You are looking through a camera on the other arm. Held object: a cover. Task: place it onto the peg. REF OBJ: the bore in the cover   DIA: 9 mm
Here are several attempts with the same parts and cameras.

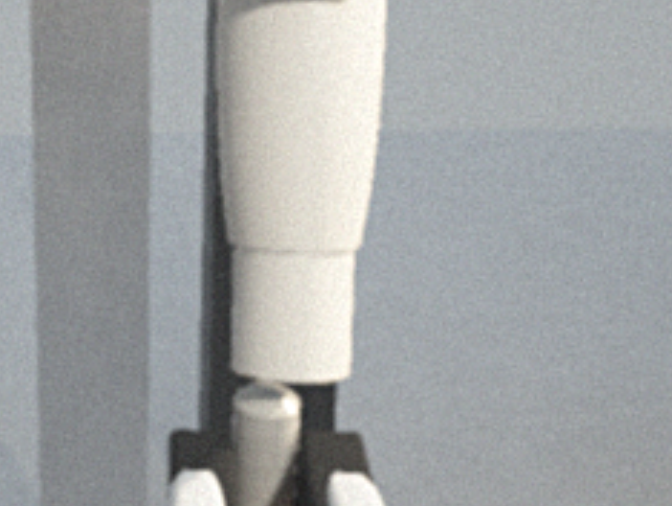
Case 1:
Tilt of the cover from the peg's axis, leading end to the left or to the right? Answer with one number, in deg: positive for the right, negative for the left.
2
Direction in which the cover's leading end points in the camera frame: [-0.02, 1.00, 0.05]
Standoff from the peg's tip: 4.9 mm

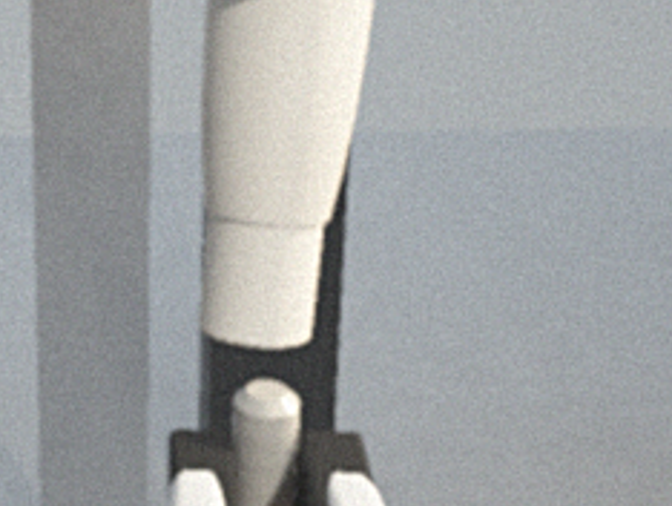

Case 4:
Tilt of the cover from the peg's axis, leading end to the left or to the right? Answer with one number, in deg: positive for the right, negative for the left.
-3
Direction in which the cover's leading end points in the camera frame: [-0.07, 0.98, 0.20]
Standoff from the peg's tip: 6.6 mm

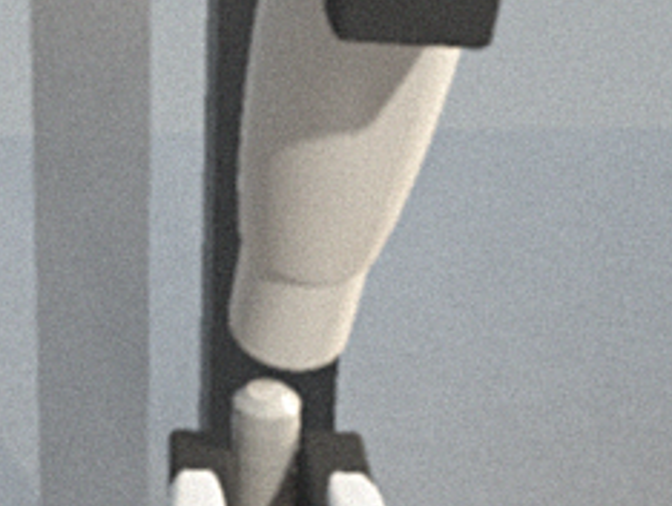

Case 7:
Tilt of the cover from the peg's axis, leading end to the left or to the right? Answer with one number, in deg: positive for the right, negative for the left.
-6
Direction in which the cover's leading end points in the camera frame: [-0.03, 0.74, 0.68]
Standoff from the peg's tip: 11.9 mm

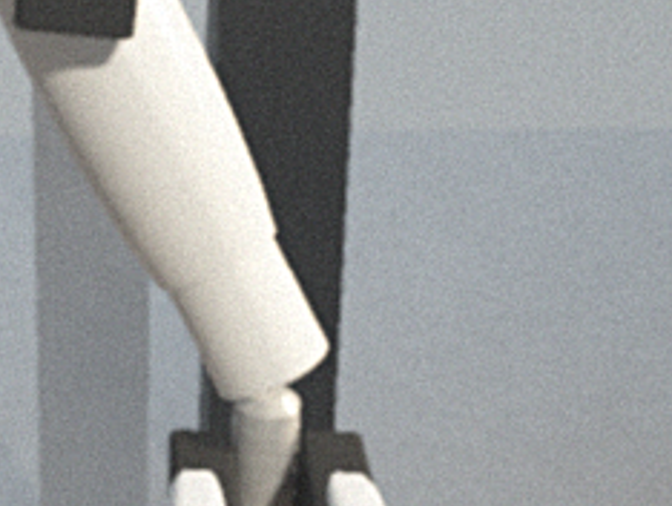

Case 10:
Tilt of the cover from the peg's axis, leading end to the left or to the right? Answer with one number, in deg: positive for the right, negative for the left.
29
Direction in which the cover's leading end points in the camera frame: [0.47, 0.88, 0.09]
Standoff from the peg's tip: 5.4 mm
